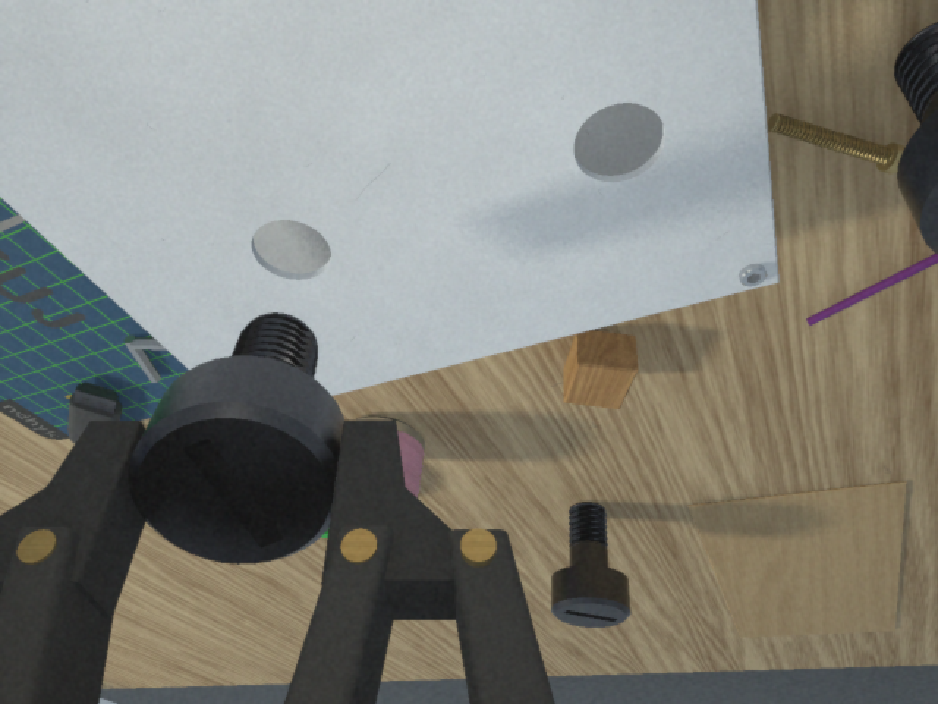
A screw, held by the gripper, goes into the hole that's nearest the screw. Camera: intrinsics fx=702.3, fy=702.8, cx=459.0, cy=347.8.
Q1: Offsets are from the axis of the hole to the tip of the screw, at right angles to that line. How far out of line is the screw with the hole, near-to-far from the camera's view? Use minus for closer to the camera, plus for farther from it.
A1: +5.8 mm
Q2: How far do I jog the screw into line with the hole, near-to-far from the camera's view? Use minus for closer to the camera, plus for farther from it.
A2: -5.8 mm
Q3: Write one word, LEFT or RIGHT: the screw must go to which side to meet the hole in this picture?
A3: LEFT
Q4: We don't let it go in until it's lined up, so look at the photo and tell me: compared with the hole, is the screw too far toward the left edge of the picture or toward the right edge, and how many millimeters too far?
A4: Toward the right edge, 1.9 mm
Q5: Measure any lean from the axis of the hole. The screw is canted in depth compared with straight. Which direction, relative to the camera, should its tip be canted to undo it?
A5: Toward the camera
